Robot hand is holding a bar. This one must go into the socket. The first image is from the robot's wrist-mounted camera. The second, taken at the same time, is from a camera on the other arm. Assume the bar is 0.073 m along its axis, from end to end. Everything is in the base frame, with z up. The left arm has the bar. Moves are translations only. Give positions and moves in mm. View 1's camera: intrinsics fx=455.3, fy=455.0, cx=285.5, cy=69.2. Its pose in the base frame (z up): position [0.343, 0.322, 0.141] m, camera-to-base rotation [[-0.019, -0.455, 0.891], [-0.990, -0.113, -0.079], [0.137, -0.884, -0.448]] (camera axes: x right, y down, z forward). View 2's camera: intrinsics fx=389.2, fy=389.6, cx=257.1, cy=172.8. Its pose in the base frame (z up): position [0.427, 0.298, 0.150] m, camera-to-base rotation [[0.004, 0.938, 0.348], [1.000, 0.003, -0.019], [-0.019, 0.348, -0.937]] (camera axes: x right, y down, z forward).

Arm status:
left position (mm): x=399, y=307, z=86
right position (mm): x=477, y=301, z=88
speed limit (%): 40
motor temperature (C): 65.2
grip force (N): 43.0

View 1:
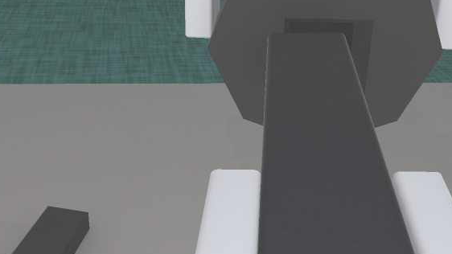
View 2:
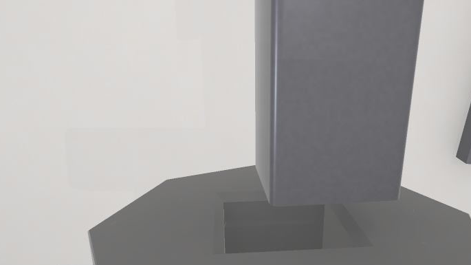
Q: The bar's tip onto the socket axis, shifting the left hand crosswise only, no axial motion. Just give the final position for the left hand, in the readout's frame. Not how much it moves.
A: x=399, y=301, z=86
